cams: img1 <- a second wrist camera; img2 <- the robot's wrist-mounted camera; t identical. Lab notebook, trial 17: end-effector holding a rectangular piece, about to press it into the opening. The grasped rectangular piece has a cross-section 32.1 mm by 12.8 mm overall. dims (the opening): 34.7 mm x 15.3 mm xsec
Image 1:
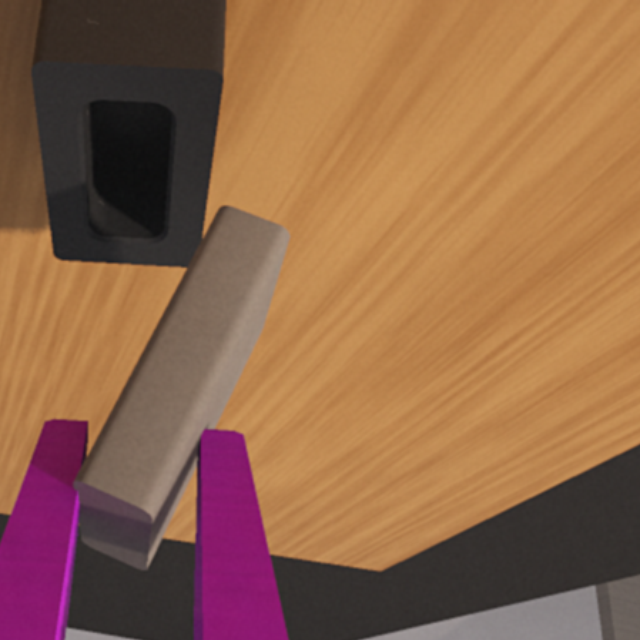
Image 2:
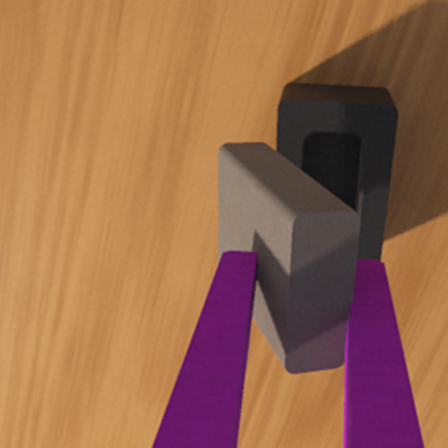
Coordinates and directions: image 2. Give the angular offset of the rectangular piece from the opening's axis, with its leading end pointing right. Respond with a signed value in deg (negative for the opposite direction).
-21.2

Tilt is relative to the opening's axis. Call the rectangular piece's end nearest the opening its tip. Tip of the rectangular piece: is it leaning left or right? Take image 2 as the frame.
Left.

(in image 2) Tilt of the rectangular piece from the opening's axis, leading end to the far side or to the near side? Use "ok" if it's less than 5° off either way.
ok

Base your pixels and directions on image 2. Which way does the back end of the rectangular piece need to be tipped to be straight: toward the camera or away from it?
The back end needs to be tipped away from the camera.

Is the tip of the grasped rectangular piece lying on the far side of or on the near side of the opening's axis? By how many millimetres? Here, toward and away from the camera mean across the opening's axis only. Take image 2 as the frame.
near side, 0.1 mm

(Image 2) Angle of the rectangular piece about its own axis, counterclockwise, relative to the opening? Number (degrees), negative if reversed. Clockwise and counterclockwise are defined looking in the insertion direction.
-0.4
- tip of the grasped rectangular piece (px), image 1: [242, 274]
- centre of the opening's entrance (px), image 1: [126, 179]
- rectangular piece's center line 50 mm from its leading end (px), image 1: [122, 512]
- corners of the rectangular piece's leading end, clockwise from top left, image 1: [219, 201], [292, 229], [261, 334], [201, 310]
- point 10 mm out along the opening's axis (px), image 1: [122, 223]
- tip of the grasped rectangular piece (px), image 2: [243, 207]
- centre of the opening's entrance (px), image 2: [331, 197]
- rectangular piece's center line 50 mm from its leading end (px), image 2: [314, 288]
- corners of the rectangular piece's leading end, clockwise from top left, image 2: [218, 142], [270, 141], [265, 265], [217, 269]
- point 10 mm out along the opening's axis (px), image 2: [331, 209]
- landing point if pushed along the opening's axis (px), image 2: [250, 185]
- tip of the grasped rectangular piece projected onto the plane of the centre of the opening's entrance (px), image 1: [244, 193]
